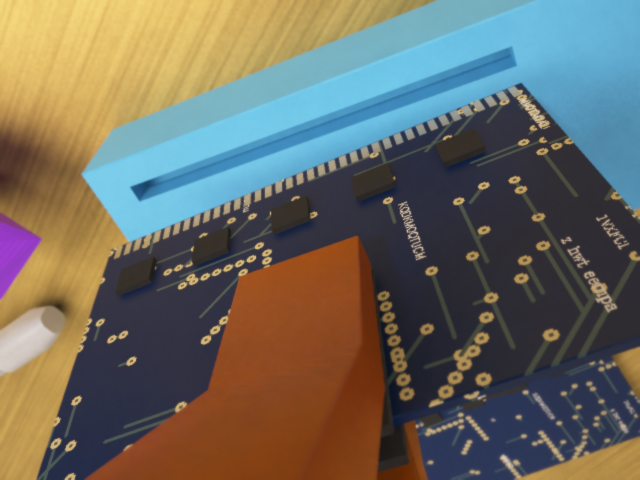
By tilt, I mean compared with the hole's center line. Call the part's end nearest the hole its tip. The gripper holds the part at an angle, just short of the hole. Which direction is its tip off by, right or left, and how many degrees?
Left, 7 degrees
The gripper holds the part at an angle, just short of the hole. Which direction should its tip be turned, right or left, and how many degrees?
Right, 7 degrees
